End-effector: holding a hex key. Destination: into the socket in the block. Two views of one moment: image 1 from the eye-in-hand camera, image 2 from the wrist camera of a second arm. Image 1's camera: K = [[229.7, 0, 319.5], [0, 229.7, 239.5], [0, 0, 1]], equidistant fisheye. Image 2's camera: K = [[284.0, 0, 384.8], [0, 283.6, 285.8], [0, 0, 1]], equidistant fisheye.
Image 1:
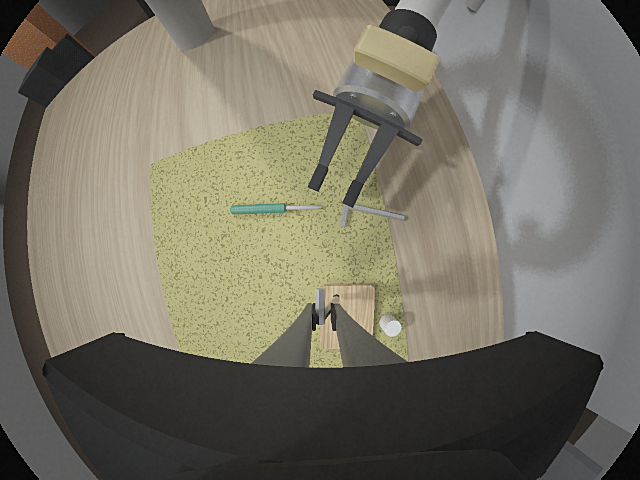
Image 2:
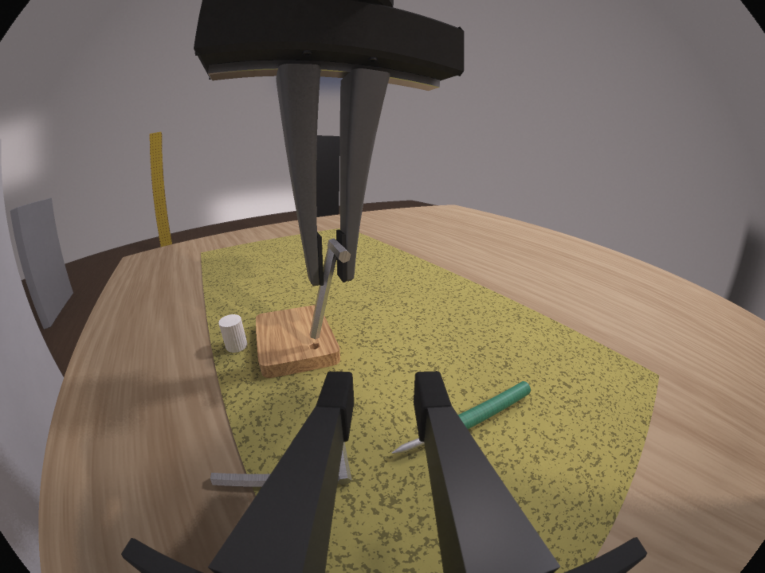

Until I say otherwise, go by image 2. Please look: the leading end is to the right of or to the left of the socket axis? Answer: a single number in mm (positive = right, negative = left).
1
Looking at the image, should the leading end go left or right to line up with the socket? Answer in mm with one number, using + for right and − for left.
-1
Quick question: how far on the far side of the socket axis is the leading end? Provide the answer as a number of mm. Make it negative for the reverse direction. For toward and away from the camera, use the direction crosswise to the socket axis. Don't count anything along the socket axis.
0
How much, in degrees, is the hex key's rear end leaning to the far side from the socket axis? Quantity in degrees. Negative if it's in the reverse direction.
2
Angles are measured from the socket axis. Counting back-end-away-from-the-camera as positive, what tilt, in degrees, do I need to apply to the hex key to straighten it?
-2 degrees
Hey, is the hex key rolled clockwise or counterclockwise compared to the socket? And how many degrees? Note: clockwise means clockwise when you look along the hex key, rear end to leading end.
Can't tell exactly from this view: probably between 20° clockwise and 14° counterclockwise. I'd look again from closer, or from another side.
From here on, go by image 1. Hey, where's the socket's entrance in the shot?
[336, 297]
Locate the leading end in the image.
[336, 299]
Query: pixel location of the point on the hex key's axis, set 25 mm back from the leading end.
[331, 305]
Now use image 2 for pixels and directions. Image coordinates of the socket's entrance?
[314, 345]
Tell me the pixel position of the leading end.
[314, 336]
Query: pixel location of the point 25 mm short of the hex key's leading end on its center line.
[320, 304]
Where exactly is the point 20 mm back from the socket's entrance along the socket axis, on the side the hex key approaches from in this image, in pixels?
[311, 321]
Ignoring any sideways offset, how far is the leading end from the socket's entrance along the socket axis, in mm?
7 mm
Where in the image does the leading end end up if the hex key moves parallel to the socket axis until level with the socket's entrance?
[315, 345]
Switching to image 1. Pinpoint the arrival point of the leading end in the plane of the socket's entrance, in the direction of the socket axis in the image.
[335, 297]
